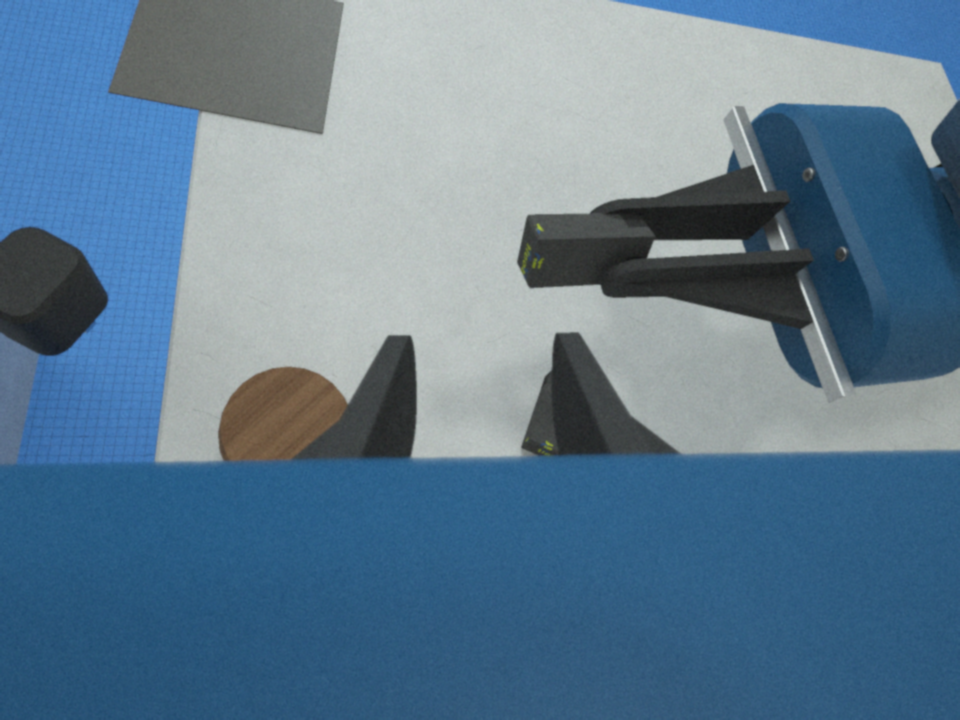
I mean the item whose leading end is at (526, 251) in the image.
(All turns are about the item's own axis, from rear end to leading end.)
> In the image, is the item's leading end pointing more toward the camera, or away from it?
toward

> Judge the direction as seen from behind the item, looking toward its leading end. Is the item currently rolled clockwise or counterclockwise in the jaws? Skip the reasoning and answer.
clockwise

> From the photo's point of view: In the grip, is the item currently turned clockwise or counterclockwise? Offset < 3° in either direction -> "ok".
counterclockwise

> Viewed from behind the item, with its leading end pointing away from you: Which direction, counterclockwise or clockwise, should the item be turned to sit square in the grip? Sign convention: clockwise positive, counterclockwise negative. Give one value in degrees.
-23

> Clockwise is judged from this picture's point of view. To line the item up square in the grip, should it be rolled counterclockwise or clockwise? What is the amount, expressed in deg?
clockwise, 23°
